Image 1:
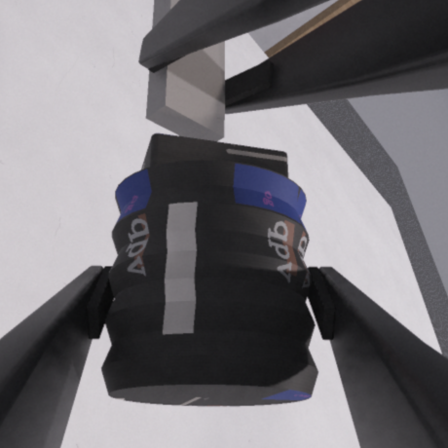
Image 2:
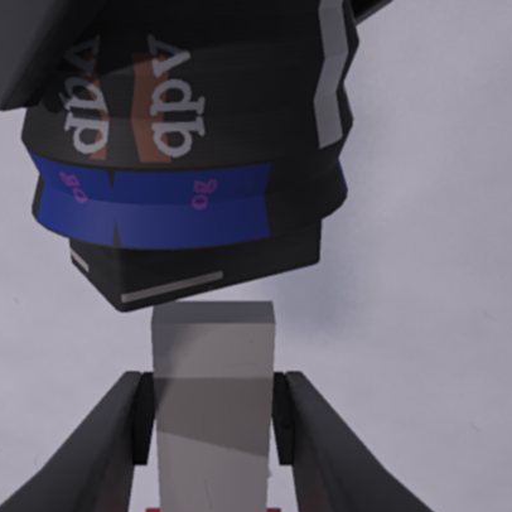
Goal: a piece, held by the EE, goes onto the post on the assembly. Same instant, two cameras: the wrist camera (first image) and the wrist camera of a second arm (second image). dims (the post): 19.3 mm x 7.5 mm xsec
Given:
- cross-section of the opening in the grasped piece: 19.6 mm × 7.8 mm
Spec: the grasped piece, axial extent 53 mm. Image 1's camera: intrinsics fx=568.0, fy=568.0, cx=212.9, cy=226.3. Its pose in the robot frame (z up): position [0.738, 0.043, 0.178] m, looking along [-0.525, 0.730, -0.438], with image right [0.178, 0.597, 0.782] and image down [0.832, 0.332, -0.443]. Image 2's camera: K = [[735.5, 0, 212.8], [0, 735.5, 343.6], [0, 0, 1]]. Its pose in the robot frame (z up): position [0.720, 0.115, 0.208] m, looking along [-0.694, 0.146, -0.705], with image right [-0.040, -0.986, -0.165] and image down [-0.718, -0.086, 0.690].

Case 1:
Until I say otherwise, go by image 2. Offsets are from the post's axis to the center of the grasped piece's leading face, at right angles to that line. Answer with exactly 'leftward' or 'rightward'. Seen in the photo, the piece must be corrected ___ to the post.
rightward
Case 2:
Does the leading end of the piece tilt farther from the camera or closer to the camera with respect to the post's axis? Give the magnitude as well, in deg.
0°
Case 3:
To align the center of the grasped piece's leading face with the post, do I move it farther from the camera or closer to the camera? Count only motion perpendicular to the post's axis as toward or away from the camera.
Farther
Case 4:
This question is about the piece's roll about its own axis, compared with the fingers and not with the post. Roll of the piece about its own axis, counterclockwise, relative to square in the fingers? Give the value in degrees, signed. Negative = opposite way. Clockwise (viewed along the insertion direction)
-15
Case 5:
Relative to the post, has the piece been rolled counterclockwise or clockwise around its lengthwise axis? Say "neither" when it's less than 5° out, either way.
Counterclockwise
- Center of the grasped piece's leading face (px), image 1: (211, 162)
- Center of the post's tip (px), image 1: (186, 128)
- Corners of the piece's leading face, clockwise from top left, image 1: (152, 131), (289, 151), (260, 188), (139, 173)
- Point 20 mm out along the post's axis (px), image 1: (183, 200)
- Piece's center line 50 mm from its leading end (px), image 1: (210, 382)
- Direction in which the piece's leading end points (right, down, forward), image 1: [0.00, -0.92, 0.40]
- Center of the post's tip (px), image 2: (213, 311)
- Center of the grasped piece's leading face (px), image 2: (195, 262)
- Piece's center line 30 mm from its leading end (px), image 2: (188, 36)
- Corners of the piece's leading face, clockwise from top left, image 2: (68, 261), (253, 221), (323, 263), (119, 316)
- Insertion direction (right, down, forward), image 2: [0.00, 0.86, 0.51]
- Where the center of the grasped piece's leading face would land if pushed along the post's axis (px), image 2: (196, 332)
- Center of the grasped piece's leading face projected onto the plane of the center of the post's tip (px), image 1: (212, 121)
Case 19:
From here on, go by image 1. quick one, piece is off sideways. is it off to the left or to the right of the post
to the right
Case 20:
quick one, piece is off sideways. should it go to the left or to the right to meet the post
to the left
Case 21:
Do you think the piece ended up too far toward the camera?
Yes
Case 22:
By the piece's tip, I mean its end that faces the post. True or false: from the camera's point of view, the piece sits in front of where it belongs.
True
